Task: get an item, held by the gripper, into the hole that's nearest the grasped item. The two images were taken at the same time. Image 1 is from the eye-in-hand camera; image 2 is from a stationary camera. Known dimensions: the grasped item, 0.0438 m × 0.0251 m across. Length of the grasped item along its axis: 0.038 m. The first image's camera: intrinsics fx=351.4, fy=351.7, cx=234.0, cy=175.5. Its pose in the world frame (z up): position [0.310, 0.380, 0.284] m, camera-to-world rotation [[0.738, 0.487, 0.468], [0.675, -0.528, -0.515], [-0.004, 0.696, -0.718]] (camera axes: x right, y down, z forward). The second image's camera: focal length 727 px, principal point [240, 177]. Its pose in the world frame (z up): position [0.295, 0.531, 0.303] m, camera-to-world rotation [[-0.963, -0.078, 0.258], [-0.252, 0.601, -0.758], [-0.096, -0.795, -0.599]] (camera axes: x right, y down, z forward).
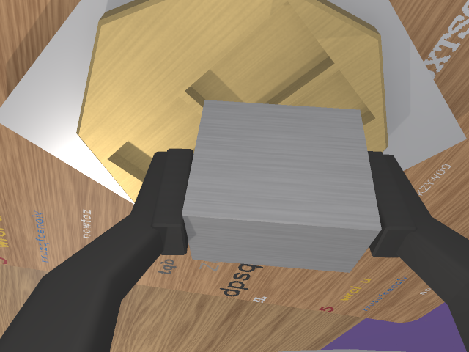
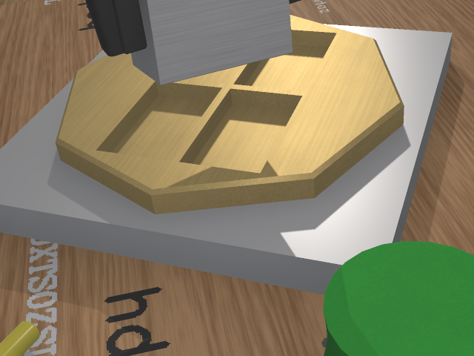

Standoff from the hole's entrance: 0.024 m
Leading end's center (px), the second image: [212, 59]
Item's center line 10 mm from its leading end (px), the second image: [208, 28]
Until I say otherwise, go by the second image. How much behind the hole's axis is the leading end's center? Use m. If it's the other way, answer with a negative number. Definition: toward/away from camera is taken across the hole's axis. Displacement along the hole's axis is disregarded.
0.004
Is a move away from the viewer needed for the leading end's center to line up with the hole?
No
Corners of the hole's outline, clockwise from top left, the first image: [184, 91], [287, 0], [334, 63], [234, 135]
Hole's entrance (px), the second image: [243, 127]
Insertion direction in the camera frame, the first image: [0.00, -0.70, 0.72]
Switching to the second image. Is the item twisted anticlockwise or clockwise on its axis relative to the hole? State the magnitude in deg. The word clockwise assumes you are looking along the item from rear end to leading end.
43° clockwise
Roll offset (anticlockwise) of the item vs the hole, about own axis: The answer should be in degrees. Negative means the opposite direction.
-43
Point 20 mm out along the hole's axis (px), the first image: [260, 109]
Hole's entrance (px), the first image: [257, 77]
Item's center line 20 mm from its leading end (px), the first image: [275, 187]
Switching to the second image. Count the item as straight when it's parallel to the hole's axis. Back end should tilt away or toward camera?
toward
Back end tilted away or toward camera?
away
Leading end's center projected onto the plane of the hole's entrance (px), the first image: [271, 93]
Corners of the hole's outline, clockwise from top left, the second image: [230, 88], [302, 95], [260, 173], [179, 161]
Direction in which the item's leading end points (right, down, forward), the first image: [0.09, -0.80, 0.59]
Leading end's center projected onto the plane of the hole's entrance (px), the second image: [220, 124]
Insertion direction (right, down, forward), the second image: [0.10, 0.80, 0.60]
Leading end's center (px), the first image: [276, 134]
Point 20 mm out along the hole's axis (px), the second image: [237, 73]
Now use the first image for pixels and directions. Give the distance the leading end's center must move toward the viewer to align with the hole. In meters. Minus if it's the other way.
0.007
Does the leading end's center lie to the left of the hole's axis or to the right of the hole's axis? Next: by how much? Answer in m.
0.004 m right
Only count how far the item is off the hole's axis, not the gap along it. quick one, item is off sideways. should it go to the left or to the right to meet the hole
to the left
